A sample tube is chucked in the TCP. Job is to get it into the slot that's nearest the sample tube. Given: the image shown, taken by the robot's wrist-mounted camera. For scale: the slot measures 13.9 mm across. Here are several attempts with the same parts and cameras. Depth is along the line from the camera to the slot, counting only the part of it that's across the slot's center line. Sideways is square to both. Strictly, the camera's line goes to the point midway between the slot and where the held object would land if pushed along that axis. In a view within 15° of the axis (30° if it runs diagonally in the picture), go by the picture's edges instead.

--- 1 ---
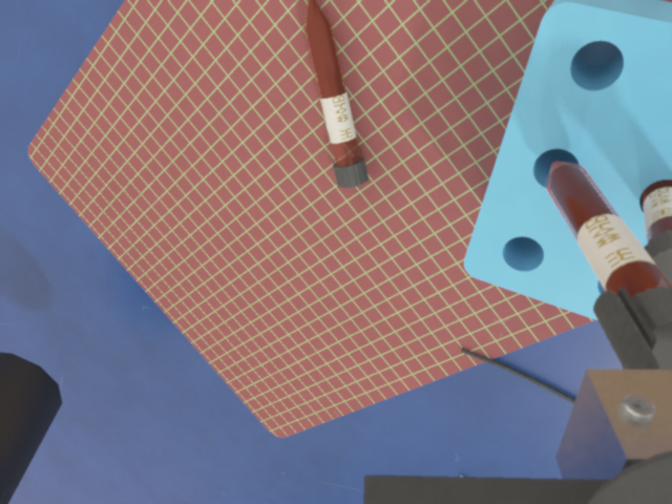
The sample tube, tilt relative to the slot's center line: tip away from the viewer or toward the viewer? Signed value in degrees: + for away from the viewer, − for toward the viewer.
-4
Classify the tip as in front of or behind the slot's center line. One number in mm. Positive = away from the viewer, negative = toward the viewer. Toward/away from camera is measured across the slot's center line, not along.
-1.7
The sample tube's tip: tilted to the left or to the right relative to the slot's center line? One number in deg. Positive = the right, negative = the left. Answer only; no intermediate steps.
-21
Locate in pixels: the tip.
(556, 165)

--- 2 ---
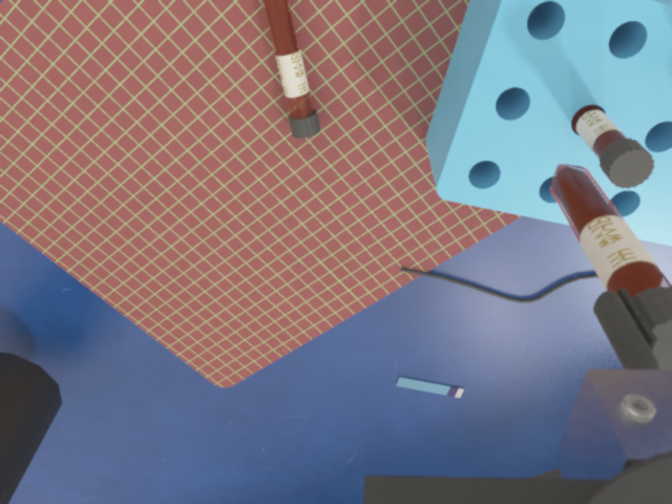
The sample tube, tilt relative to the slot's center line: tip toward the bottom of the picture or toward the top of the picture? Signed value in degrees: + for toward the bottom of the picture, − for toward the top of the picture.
0
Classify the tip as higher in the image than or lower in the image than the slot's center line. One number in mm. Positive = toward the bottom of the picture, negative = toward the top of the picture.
-1.4
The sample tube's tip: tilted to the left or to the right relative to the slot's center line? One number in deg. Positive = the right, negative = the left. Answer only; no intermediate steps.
+1
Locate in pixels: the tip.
(560, 167)

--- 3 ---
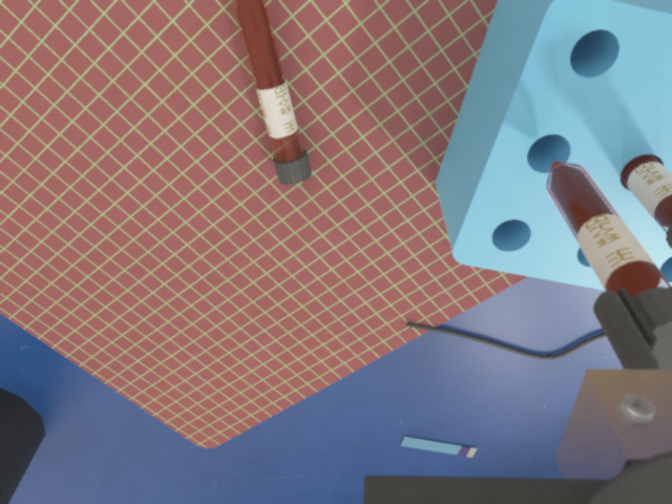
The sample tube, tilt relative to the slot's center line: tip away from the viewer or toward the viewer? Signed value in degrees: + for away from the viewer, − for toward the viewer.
0
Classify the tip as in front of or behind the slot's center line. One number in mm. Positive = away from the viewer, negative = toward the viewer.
0.0
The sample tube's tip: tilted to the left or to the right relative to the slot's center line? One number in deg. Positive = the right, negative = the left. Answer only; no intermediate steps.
0
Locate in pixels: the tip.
(556, 165)
